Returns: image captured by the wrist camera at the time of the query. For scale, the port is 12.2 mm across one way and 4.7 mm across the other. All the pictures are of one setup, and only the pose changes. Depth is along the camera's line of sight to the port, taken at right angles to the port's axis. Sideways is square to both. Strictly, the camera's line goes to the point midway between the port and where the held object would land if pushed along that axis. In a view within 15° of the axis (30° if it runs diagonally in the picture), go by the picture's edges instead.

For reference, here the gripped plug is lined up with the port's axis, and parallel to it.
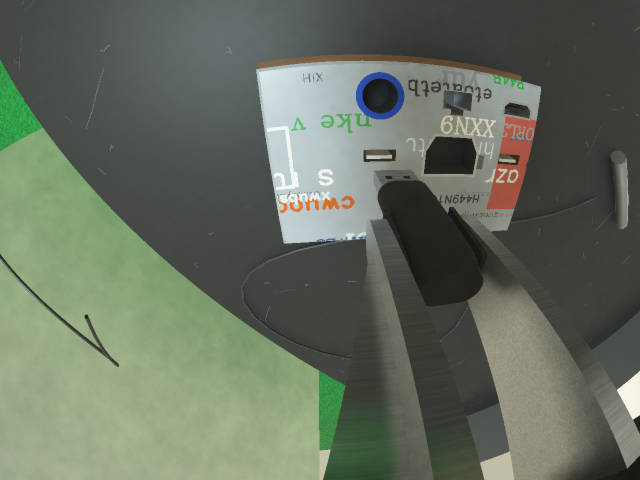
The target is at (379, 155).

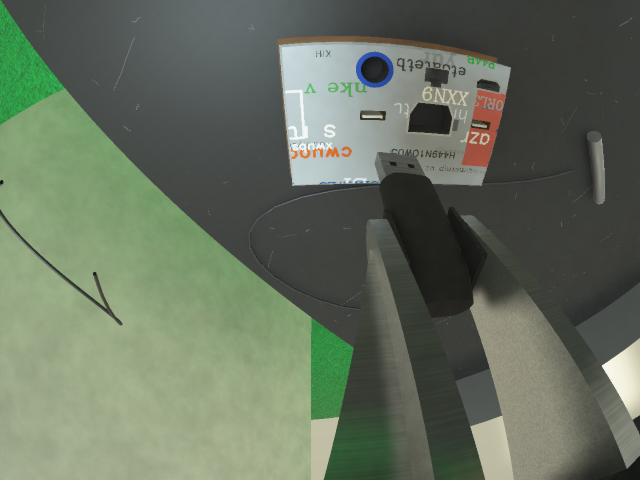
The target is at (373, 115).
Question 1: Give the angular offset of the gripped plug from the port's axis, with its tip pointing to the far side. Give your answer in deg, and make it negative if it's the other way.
-6
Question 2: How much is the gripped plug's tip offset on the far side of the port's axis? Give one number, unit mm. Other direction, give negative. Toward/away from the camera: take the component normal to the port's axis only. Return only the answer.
-4.1

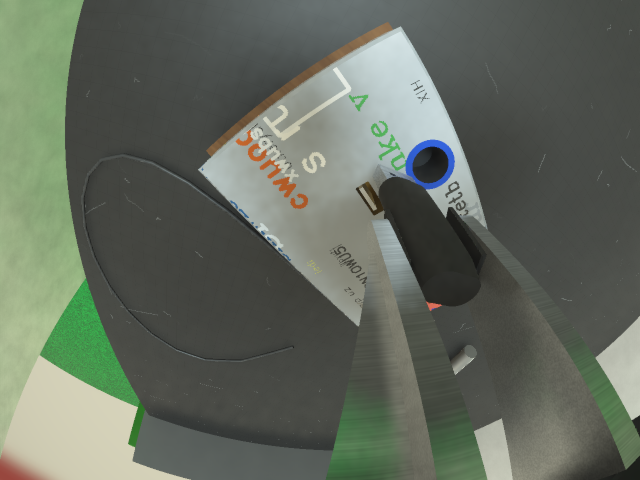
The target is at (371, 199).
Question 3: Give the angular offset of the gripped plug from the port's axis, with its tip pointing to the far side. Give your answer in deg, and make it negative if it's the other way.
0
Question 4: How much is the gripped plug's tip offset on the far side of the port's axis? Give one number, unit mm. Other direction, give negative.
-4.8

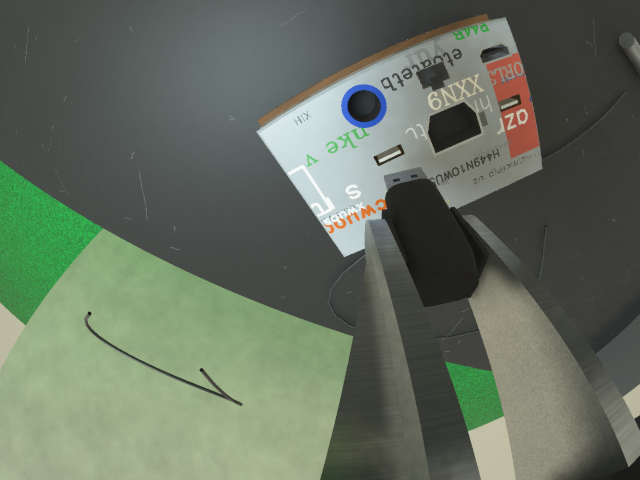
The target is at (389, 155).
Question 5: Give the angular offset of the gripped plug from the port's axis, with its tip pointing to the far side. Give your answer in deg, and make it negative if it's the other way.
2
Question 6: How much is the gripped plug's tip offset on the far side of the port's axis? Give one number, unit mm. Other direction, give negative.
-2.1

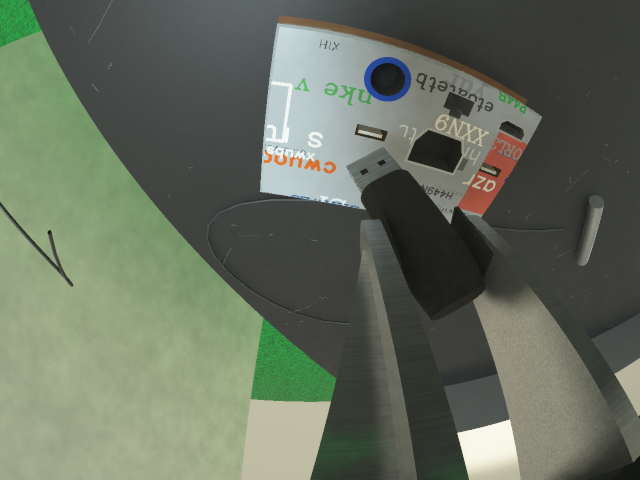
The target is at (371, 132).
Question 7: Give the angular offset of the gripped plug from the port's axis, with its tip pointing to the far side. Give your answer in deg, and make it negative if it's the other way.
-10
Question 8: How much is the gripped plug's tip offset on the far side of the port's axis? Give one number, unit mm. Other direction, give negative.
-5.1

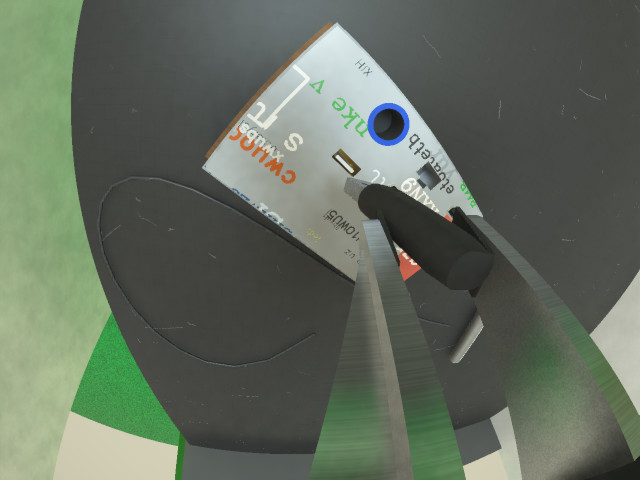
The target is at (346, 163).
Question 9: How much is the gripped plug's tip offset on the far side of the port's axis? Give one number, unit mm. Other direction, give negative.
0.0
